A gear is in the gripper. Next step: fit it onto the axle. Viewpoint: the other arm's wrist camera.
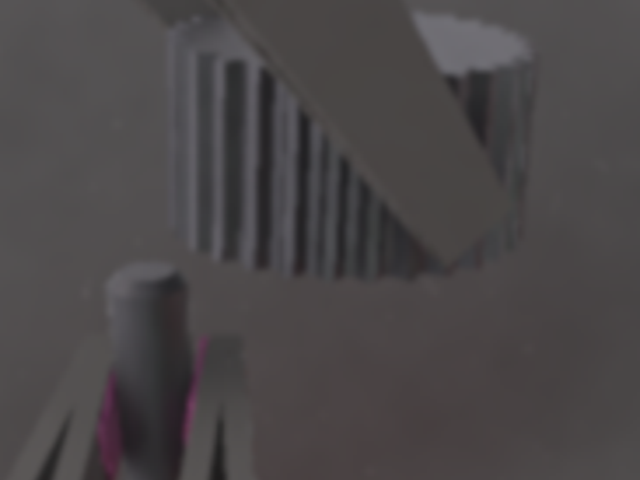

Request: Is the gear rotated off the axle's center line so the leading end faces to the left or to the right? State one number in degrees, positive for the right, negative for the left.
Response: -4
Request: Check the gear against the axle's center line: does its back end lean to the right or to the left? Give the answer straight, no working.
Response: Right
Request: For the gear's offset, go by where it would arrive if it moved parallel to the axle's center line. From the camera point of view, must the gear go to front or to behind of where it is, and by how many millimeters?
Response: To front, 2.3 mm
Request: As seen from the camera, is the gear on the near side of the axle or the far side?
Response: far
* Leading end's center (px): (344, 223)
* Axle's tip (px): (146, 271)
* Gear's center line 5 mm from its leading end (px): (346, 173)
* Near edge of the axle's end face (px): (145, 280)
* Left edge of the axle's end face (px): (119, 272)
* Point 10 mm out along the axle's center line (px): (138, 169)
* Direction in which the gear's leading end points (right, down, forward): [-0.04, 0.91, 0.41]
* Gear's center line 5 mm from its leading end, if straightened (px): (343, 173)
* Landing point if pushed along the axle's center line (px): (345, 254)
